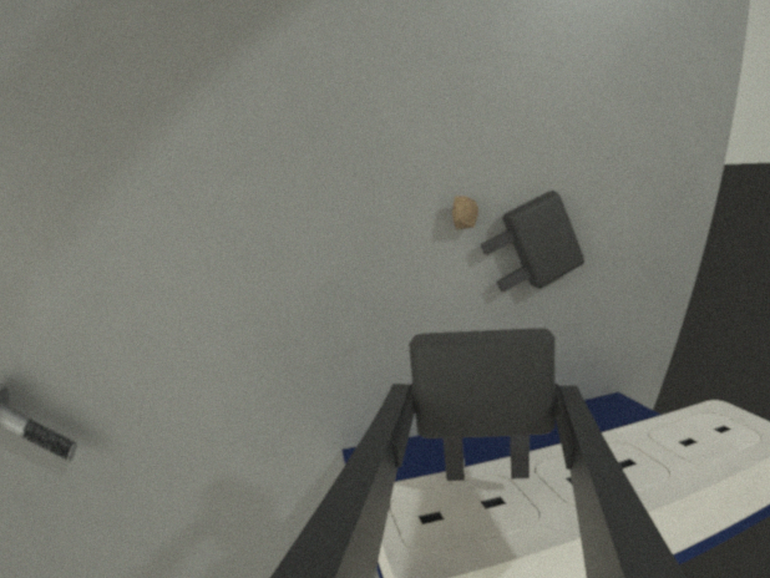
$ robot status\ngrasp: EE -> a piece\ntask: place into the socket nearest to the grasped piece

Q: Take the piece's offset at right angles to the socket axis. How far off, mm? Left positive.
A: -9 mm
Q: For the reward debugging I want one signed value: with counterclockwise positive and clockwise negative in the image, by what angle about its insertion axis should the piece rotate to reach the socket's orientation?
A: 23°
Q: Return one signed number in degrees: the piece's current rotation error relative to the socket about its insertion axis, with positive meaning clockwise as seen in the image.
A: 23
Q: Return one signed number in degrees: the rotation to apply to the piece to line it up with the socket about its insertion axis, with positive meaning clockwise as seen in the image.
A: -23
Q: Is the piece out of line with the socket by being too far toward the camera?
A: No
